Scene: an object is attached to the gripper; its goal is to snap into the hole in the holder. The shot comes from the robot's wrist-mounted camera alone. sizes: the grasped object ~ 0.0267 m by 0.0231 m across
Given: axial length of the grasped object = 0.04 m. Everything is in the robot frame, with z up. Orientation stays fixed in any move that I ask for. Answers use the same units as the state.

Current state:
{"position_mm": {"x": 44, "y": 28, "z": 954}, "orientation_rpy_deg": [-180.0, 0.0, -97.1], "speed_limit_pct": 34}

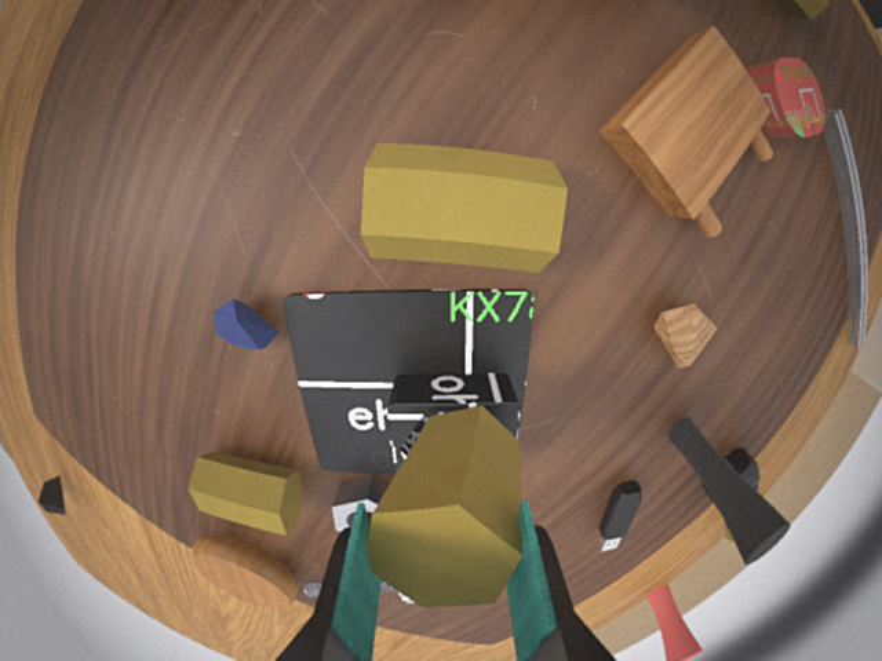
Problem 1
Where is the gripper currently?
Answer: {"x": 44, "y": 28, "z": 954}
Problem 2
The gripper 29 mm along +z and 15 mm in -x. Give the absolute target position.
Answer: {"x": 29, "y": 28, "z": 983}
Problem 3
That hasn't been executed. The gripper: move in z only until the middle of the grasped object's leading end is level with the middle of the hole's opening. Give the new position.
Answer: {"x": 44, "y": 28, "z": 948}
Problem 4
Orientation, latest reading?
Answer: [-180.0, 0.0, -97.1]
